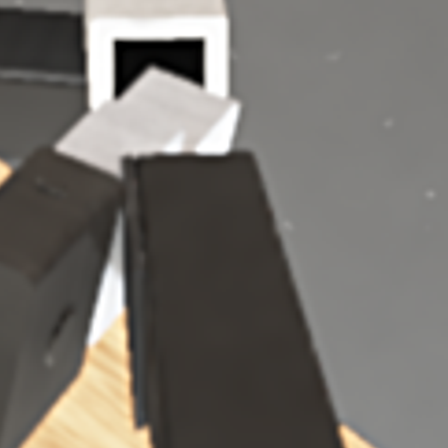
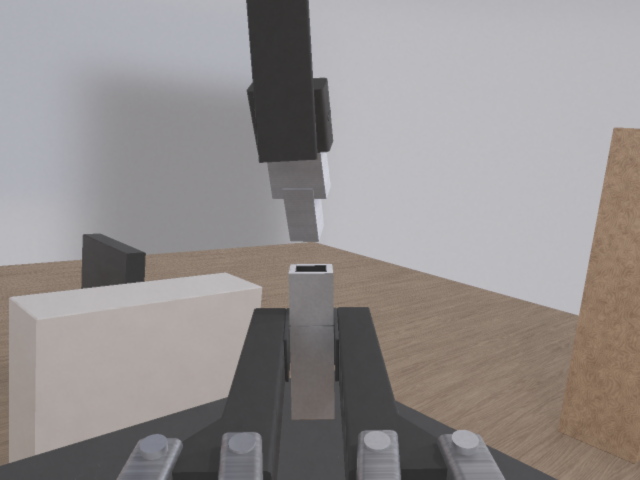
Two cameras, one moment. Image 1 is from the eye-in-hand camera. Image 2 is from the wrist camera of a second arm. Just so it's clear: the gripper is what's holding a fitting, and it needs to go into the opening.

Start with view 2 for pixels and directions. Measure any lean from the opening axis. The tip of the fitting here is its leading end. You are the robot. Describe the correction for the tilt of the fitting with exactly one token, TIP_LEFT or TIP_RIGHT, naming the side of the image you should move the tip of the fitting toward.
TIP_LEFT
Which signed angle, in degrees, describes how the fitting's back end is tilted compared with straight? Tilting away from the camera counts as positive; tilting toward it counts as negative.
-25°
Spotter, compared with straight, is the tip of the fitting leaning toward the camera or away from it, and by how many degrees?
Away from the camera, 25°
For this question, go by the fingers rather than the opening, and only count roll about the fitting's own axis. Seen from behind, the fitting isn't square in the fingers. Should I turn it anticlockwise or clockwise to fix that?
anticlockwise
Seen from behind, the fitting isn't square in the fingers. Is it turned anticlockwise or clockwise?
clockwise
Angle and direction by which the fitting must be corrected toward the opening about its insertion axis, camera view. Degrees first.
12° counterclockwise
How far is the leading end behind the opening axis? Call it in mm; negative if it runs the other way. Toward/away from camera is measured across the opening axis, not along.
1.7
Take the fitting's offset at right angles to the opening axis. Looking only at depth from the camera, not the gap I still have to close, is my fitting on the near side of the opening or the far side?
It's on the far side.
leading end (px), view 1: [186, 123]
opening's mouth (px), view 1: [159, 78]
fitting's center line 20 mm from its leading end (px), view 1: [86, 232]
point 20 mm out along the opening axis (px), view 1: [175, 209]
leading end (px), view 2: [307, 233]
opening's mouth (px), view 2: [311, 268]
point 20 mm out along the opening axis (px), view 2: [309, 191]
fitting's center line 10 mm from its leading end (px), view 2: [303, 200]
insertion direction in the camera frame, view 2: [0.01, 0.99, 0.17]
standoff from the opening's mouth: 8.9 mm
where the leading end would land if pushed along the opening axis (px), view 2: [308, 267]
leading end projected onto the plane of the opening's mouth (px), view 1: [178, 69]
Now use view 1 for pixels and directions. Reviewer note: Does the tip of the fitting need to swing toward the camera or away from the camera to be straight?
The tip needs to swing 9° toward the camera.
